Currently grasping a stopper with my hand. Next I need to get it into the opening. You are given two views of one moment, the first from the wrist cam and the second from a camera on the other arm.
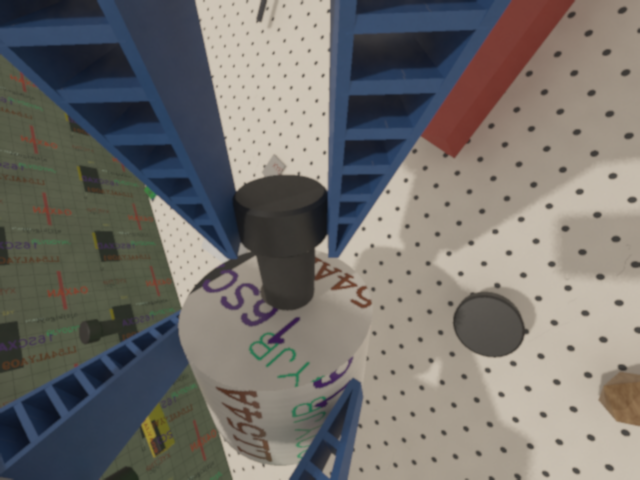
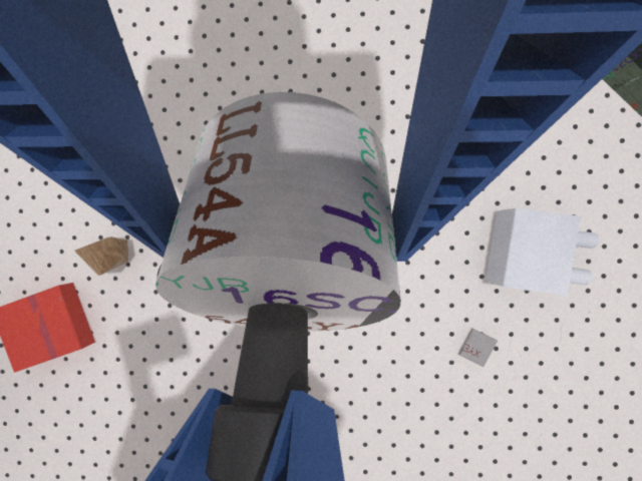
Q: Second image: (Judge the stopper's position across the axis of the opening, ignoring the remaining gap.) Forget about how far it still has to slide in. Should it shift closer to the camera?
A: No
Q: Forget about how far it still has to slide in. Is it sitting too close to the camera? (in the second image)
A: Yes
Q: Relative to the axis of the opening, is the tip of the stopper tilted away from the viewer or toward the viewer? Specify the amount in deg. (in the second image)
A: 0°
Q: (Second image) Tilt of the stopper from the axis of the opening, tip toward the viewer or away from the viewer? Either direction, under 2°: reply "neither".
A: neither
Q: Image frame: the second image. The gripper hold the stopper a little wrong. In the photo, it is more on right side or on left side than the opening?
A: Left side
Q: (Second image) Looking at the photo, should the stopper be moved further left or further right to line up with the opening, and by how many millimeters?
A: Further right, 2 mm
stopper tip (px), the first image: [289, 292]
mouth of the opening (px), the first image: [287, 288]
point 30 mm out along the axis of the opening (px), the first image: [280, 211]
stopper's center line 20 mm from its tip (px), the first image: [285, 243]
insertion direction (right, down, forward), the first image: [0.03, 0.83, 0.56]
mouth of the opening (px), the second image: [285, 312]
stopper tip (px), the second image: [278, 312]
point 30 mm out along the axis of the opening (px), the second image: [274, 438]
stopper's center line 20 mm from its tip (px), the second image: [271, 391]
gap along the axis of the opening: 0 mm
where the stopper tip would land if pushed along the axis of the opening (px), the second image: [278, 311]
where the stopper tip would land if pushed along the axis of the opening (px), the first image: [289, 292]
